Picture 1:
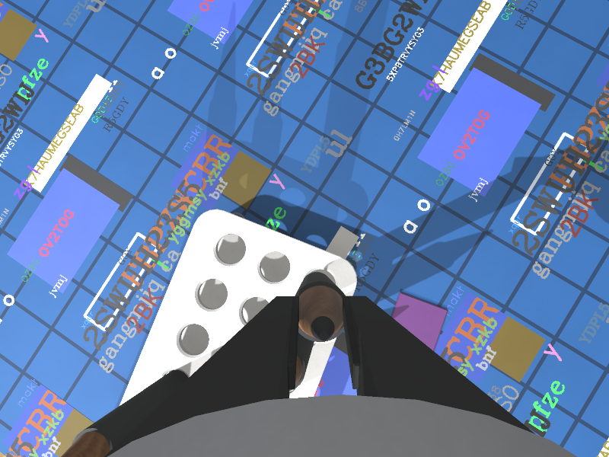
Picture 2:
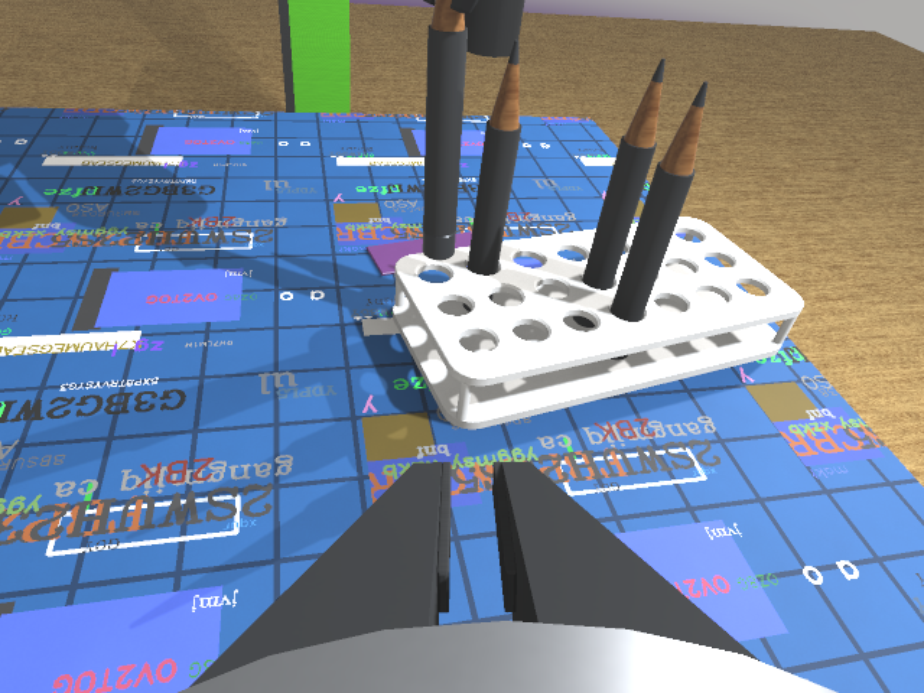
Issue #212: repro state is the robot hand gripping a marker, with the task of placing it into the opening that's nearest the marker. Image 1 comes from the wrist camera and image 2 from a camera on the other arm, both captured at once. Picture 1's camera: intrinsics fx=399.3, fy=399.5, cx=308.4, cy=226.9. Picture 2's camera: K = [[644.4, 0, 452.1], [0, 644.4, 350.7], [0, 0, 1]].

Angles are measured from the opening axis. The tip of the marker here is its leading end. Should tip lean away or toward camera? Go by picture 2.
away
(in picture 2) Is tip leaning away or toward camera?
toward
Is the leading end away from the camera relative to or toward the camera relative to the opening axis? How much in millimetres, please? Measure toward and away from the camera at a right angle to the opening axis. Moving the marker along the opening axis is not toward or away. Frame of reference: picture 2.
toward, 0.8 mm
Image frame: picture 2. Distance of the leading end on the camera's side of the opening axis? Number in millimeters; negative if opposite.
0.8
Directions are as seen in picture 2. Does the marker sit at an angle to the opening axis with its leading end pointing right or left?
right
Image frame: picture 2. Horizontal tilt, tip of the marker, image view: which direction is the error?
Right
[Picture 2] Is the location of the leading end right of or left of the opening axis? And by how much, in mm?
right, 1.0 mm
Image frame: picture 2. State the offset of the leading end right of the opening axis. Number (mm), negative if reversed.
1.0
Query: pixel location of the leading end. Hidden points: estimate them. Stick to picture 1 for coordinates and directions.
(316, 287)
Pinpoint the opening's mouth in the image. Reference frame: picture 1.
(320, 285)
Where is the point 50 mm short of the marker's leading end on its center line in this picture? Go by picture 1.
(317, 295)
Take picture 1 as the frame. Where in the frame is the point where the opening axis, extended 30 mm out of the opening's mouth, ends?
(317, 289)
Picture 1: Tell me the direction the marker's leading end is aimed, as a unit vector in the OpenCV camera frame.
[0.01, 0.08, 1.00]
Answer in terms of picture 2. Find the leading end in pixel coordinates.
(438, 253)
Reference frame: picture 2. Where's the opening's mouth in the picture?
(434, 272)
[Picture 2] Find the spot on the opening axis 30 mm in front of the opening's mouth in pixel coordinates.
(439, 218)
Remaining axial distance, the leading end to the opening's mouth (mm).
11.6 mm
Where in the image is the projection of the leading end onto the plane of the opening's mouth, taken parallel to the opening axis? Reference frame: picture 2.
(436, 273)
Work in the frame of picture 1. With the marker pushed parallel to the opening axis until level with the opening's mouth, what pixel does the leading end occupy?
(317, 285)
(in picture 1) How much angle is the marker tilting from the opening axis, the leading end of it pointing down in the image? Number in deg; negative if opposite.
0
